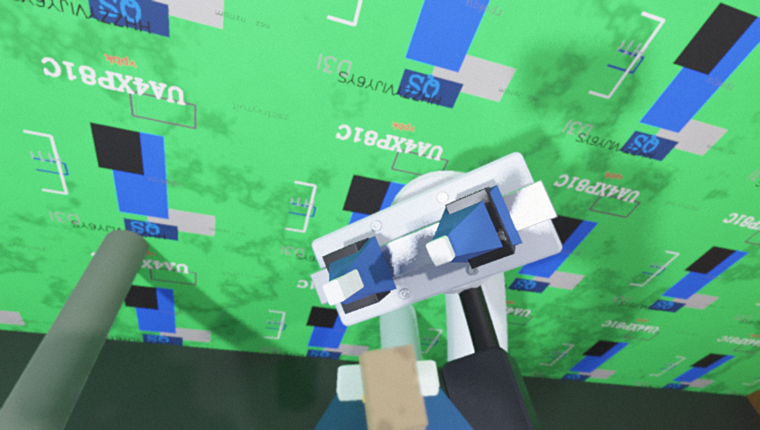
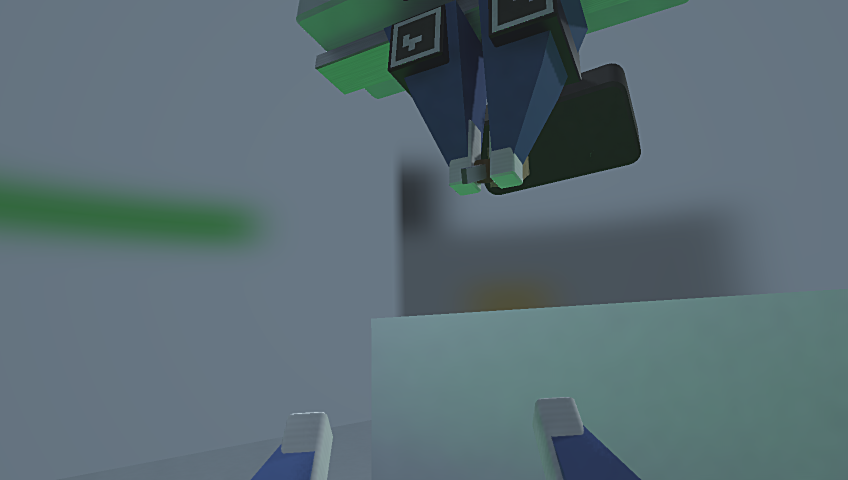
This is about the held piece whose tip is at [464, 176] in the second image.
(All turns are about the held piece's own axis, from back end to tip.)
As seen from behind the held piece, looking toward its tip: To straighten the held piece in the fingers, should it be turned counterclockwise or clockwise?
Clockwise

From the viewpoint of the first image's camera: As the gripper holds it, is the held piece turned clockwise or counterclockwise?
Counterclockwise
